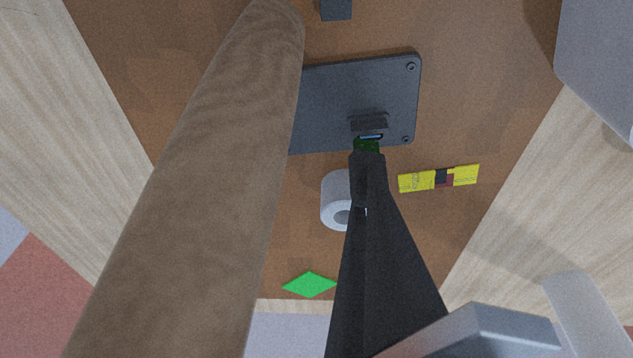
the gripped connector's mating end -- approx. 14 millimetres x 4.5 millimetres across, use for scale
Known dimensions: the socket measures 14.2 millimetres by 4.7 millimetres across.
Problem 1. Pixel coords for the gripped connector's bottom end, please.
[365, 141]

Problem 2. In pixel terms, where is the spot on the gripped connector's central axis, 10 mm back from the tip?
[366, 157]

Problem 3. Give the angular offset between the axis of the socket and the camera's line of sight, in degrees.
39

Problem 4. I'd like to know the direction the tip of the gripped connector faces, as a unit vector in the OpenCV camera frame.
[0.00, -0.88, 0.47]

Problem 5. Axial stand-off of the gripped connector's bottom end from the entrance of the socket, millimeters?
3.9 mm

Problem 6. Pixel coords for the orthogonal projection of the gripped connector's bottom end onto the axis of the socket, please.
[370, 142]

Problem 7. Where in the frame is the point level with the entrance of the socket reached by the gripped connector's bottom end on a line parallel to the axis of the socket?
[364, 137]

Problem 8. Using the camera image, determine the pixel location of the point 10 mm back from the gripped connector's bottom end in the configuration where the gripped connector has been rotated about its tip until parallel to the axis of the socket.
[366, 153]

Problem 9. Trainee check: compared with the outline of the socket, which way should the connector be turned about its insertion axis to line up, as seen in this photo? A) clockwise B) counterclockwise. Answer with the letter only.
B

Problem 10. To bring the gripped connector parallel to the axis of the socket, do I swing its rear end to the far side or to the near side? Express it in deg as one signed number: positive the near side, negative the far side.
16

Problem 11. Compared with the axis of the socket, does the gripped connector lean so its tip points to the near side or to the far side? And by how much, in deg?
16° to the near side

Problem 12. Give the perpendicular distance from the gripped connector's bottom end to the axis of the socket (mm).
3.1
